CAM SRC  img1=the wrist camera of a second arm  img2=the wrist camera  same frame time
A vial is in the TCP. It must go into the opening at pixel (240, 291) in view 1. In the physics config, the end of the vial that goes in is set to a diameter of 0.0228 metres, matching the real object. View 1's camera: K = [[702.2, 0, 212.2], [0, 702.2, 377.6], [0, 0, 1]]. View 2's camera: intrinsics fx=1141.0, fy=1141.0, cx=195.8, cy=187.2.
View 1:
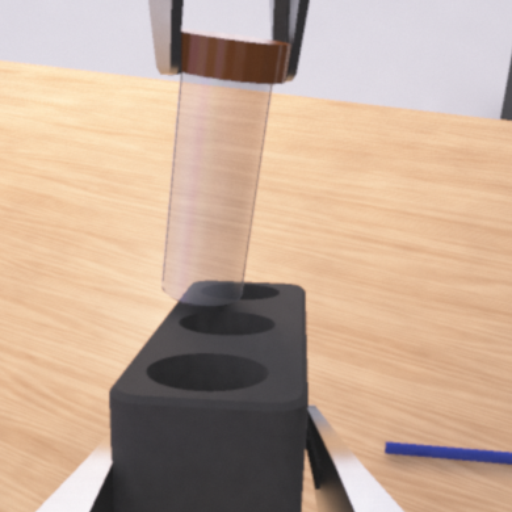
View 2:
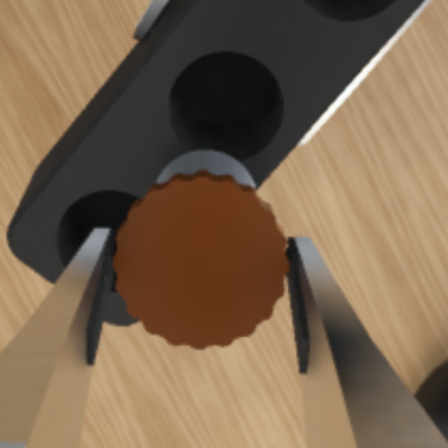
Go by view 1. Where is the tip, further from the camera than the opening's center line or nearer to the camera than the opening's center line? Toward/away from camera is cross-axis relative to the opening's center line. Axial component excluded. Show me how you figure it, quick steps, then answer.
View 1: tip at [201, 292], opening at [240, 291]
View 2: tip at [205, 201], opening at [111, 242]
Let g be the gap along the axis, d the offset away from view 1's camera, and s the offset to the right in view 1
s ≈ -11.5 mm
In view 1 it looks -0.7 mm out along the axis: 0.98 g + 0.2 d + 0.01 s = -0.7
In view 2 it looks -13.3 mm out along the axis: 0.39 g + 0.87 d - 0.31 s = -13.3
Solving: g = 3.7 mm, d = -21.0 mm
Answer: nearer

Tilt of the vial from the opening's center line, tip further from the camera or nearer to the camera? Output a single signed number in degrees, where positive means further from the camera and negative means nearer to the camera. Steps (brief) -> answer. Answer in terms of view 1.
If it were straight, the vial would be seen about 78° from end-on
It's seen about 69° from end-on
Its rear end leans 78 - 69 = 9° nearer to the camera, so its tip points further from the camera
Answer: 9

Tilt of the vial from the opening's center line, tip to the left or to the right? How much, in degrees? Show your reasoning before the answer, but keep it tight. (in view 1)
Tip at [201, 292]
50 mm back along its center line: [223, 105]
If it were straight, that would be at [203, 102]
The difference has a component of 20.9 px to the right
At about 3.94 px/mm, that's 20.9 / 3.94 = 5.3 mm
Its rear end leans asin(5.3 / 50) = 6° that way, so its tip points to the left
Answer: left, 6 deg
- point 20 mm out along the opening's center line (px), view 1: [241, 226]
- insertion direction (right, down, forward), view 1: [-0.01, 0.95, 0.32]
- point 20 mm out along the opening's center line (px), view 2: [102, 278]
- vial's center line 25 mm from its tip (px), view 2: [203, 221]
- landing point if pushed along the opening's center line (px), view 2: [205, 195]
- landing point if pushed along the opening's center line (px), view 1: [201, 305]

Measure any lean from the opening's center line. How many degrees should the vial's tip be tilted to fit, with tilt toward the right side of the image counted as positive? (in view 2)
-2°

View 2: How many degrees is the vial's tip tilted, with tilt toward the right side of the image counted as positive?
2°
